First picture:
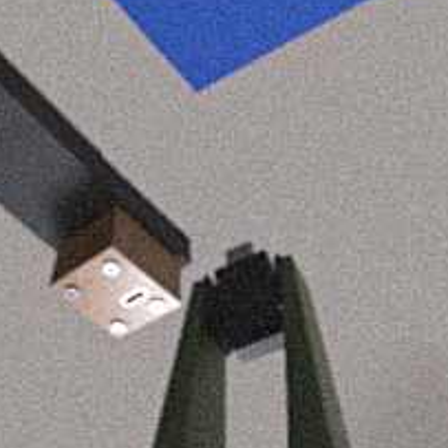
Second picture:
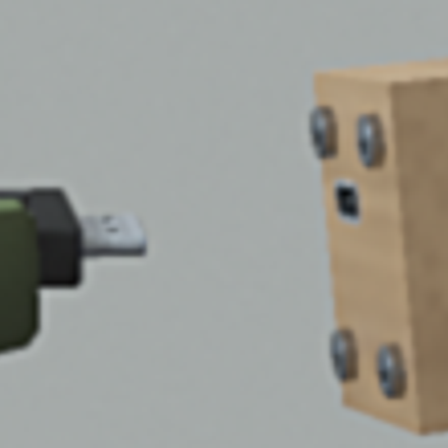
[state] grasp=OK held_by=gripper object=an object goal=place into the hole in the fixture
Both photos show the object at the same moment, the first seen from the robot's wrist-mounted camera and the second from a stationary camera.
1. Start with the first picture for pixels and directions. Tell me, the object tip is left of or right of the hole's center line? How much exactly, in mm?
30.6 mm right

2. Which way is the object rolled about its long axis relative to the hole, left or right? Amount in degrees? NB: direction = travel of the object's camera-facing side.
13.4° right

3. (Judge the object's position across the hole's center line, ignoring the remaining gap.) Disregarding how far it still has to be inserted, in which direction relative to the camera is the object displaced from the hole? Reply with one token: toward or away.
toward

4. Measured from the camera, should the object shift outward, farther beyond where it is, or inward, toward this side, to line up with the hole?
Outward

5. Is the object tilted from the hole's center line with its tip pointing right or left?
Left

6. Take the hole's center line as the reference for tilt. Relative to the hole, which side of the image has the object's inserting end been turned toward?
Left
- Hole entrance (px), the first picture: (134, 297)
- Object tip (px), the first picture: (238, 248)
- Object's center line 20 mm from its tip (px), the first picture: (252, 302)
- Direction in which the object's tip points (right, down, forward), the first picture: [-0.17, -0.53, 0.83]
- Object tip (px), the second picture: (141, 235)
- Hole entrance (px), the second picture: (348, 201)
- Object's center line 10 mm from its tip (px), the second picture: (44, 238)
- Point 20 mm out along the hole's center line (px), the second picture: (140, 224)
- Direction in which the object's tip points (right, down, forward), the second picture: [0.98, -0.03, 0.19]
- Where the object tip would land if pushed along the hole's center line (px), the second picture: (247, 223)
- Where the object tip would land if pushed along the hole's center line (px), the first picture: (235, 222)

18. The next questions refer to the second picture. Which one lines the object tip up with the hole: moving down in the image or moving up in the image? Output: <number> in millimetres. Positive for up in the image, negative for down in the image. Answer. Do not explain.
1.0

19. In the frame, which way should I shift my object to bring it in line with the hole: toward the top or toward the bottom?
top

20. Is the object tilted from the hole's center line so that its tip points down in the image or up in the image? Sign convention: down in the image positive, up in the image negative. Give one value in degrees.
4.4
